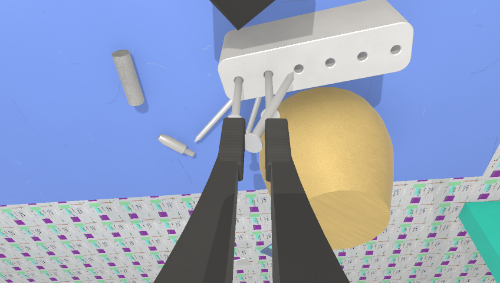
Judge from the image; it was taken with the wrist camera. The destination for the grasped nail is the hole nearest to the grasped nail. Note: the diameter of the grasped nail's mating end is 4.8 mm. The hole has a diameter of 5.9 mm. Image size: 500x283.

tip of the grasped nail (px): (293,72)
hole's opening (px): (298,69)
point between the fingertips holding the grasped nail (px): (255,126)
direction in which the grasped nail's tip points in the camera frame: [0.35, -0.62, 0.70]
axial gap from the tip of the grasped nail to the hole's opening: 11.5 mm
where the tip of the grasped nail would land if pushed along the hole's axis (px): (291,63)
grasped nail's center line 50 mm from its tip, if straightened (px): (301,121)
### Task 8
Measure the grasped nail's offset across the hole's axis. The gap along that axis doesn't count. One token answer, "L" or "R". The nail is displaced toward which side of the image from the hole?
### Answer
L
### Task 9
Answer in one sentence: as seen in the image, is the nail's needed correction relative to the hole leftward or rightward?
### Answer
Its needed correction is rightward.
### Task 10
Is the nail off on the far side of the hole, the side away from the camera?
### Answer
No
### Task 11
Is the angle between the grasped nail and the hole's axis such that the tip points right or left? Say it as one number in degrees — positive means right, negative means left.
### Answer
+20
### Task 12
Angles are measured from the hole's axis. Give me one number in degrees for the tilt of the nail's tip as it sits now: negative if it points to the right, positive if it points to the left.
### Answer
-20°
